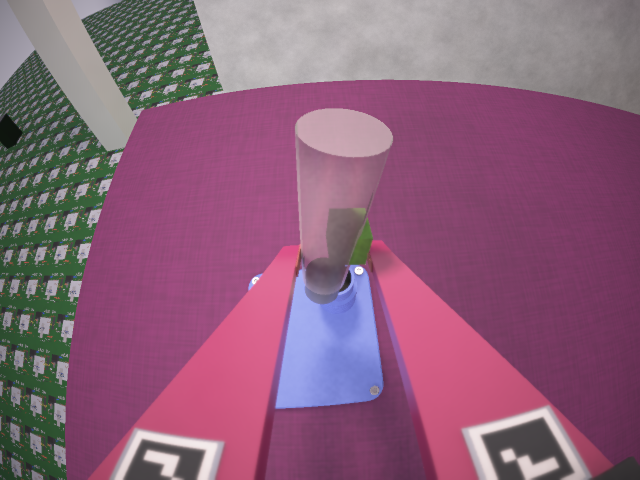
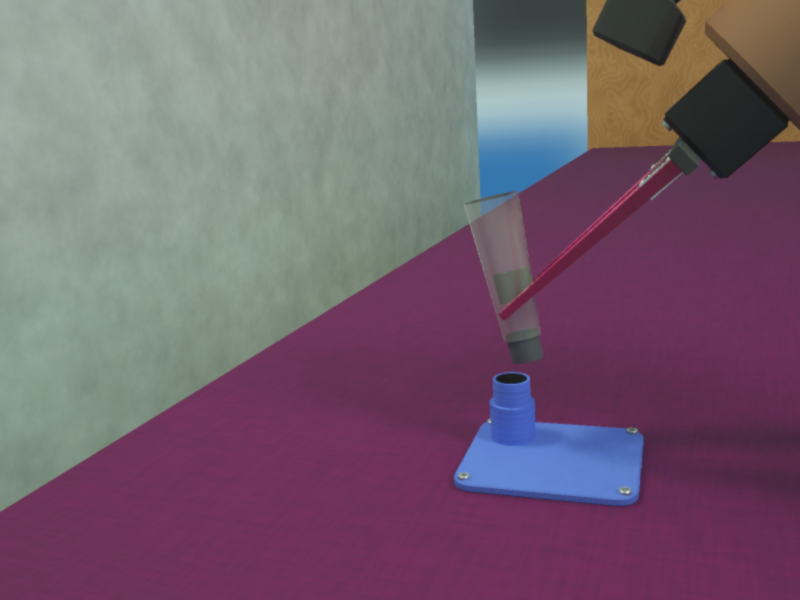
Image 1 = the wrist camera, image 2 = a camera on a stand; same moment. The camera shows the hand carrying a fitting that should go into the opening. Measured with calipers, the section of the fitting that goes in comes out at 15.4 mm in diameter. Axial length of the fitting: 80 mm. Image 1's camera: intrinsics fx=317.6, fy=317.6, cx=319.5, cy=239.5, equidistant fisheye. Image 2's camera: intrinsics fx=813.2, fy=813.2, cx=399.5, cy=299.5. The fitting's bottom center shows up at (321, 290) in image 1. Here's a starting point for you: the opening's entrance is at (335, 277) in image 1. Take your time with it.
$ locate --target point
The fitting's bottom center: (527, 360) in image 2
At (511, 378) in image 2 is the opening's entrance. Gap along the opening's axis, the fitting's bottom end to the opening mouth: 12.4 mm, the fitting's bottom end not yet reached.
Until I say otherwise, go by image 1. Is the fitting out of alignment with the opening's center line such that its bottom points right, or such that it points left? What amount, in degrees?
8.9° left
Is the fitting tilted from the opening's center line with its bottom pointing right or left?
left
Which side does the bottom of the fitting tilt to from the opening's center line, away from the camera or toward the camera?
toward
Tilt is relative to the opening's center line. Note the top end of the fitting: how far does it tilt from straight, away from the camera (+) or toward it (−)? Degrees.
13.1°
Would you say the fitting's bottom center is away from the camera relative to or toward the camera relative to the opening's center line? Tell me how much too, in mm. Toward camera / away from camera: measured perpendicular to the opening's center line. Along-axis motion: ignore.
9.7 mm toward
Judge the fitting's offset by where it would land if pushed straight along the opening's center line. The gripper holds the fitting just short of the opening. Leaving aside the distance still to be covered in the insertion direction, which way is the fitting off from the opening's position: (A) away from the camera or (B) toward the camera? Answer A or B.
B
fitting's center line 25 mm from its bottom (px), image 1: (326, 256)
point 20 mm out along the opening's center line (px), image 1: (335, 262)
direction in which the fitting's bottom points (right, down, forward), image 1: [-0.07, 0.65, 0.76]
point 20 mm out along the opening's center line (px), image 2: (510, 339)
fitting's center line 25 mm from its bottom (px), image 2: (516, 309)
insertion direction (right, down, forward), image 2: [0.06, 0.97, 0.25]
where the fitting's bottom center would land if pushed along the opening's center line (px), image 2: (528, 384)
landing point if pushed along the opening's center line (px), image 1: (323, 297)
